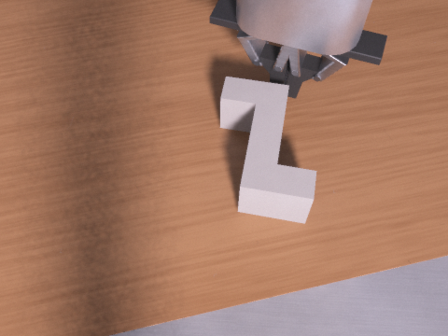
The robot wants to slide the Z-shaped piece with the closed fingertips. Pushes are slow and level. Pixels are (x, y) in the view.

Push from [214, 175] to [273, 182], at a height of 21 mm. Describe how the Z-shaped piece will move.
It slides, and turns counterclockwise by about 35° (seen from above).
